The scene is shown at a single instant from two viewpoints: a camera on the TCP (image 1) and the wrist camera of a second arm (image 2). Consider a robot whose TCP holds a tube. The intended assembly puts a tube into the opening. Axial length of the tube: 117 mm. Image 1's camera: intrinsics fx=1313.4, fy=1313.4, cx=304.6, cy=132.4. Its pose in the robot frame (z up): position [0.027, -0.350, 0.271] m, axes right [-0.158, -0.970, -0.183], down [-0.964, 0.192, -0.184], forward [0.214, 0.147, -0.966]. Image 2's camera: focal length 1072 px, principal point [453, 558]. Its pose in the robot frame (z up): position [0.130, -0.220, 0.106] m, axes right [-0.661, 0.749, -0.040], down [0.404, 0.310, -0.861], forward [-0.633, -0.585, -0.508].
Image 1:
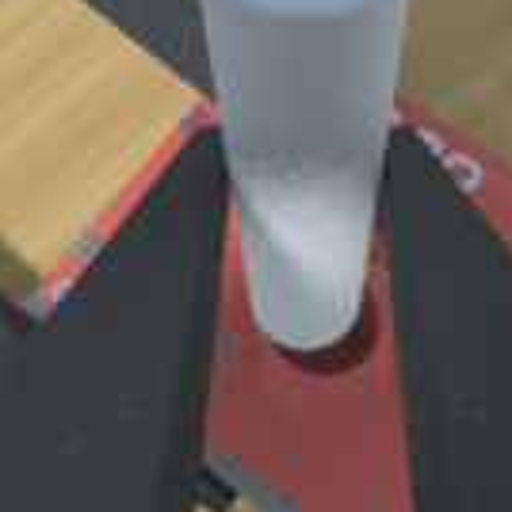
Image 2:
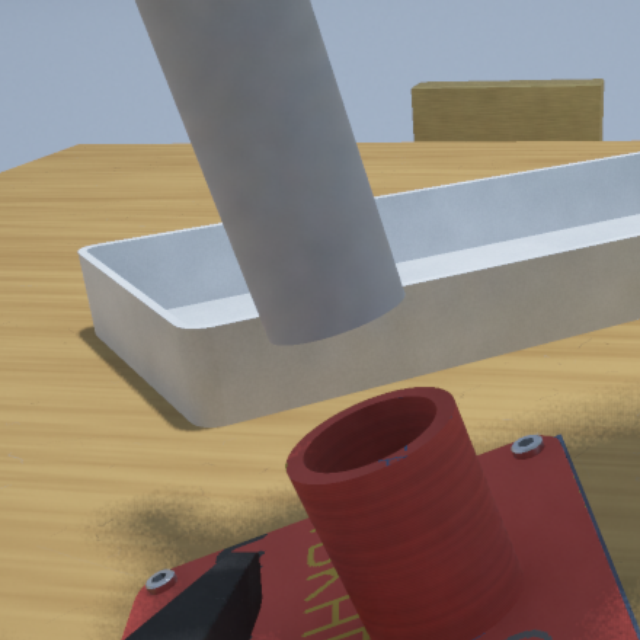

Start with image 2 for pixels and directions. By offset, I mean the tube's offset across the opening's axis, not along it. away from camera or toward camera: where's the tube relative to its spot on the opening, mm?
toward camera, 3 mm

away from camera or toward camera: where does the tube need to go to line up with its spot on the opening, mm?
away from camera, 3 mm

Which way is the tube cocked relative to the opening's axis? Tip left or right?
left

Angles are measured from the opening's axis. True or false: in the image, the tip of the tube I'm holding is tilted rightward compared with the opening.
False

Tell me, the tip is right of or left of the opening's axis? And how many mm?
2 mm right

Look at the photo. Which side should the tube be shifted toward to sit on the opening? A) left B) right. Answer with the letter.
A

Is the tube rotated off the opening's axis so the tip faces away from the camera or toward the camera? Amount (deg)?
2° toward
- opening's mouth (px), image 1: [325, 321]
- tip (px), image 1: [305, 294]
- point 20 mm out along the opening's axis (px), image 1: [326, 282]
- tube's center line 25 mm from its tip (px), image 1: [305, 251]
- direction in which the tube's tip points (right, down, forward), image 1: [0.00, 0.36, 0.93]
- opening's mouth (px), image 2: [369, 433]
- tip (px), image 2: [336, 315]
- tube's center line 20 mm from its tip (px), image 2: [275, 146]
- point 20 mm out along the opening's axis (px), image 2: [305, 291]
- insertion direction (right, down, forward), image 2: [0.35, 0.80, 0.50]
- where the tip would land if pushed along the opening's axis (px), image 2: [388, 433]
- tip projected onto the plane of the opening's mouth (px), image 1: [305, 325]
